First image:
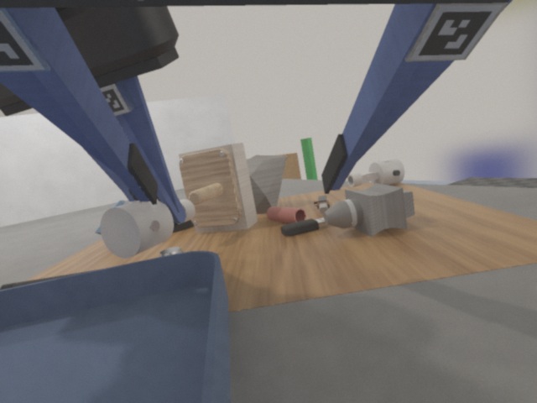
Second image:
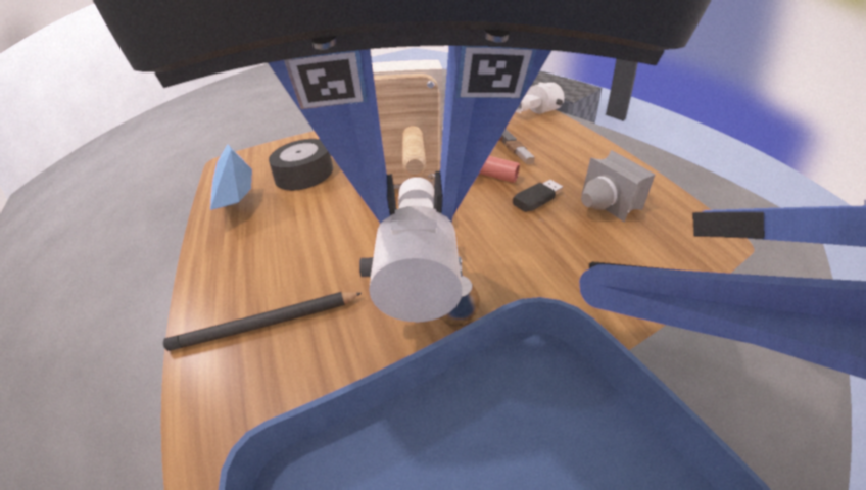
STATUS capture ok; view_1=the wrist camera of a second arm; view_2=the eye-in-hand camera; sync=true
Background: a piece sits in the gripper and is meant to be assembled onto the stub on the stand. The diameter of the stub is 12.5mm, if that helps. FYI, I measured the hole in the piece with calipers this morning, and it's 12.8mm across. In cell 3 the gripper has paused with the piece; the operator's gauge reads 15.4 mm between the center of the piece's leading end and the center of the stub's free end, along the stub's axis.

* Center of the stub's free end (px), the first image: [194, 198]
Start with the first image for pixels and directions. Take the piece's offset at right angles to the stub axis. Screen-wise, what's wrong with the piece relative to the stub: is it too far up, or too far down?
It's too far down on the screen.
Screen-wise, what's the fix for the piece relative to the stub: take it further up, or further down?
Take it further up on the screen.
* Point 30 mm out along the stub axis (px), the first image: [173, 206]
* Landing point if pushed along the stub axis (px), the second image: [415, 177]
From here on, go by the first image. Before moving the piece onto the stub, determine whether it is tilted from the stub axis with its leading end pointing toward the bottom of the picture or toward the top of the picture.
Down
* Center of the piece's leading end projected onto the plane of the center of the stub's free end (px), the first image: [196, 205]
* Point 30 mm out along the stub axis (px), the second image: [416, 197]
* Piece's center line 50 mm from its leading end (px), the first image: [142, 225]
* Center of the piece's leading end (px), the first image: [186, 209]
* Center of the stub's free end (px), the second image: [414, 166]
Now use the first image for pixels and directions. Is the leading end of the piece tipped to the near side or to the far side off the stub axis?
Near side
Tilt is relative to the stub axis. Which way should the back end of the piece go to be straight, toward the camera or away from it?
Toward the camera, by 2°.
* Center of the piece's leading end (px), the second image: [416, 192]
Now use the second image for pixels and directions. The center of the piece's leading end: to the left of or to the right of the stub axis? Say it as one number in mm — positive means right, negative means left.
+0.2
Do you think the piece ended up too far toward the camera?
No
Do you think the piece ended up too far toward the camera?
No
